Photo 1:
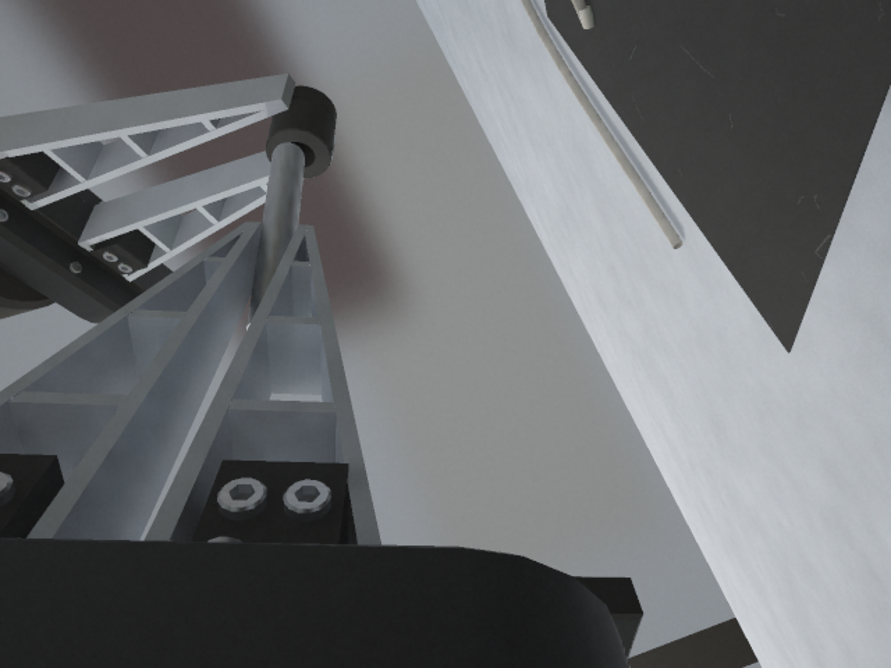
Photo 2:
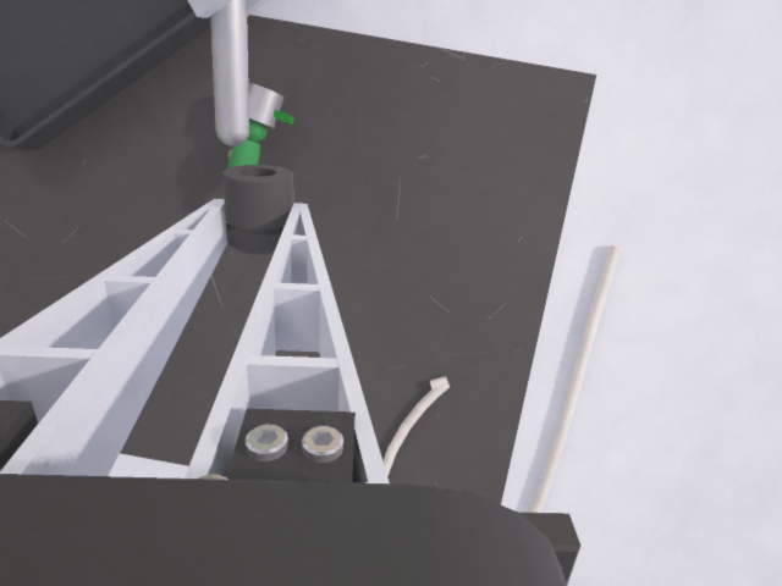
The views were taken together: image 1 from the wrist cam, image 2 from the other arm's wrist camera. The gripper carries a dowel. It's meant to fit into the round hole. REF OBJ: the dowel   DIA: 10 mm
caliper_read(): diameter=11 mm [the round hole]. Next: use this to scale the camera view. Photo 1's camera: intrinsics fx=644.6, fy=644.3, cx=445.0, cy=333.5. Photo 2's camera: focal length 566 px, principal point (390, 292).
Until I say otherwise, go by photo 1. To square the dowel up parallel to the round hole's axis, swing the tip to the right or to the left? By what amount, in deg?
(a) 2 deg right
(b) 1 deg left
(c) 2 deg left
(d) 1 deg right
a

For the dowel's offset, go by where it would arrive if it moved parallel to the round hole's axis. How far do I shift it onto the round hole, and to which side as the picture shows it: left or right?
3.0 mm to the right

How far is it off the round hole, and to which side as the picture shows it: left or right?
3.0 mm to the left

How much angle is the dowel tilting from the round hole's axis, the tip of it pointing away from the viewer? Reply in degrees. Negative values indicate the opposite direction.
1

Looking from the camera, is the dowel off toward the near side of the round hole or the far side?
Near side

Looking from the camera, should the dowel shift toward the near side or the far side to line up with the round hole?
Far side
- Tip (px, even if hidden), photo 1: (289, 148)
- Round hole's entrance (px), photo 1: (298, 155)
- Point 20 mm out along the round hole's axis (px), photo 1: (290, 198)
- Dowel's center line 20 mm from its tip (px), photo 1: (284, 193)
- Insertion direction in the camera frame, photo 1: [-0.01, -0.83, 0.55]
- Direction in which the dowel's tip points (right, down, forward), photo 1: [-0.05, -0.83, 0.56]
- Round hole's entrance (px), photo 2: (258, 172)
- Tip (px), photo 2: (233, 145)
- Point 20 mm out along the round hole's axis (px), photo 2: (255, 104)
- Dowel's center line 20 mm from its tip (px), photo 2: (230, 76)
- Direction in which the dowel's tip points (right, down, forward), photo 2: [-0.07, 0.92, 0.39]
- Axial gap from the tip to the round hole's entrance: 7.0 mm
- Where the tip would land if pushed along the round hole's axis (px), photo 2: (234, 168)
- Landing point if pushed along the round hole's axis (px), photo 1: (292, 133)
